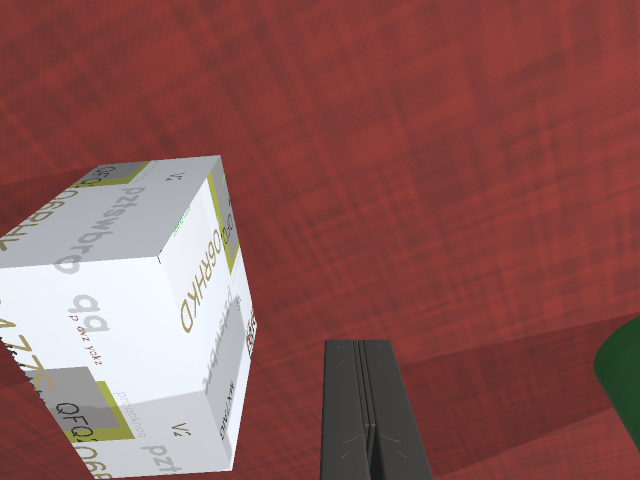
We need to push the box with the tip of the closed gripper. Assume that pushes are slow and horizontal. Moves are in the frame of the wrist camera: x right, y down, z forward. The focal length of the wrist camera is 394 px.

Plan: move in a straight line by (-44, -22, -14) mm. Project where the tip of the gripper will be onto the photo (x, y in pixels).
(138, 270)

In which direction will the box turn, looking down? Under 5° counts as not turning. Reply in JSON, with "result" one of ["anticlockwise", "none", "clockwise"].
{"result": "anticlockwise"}
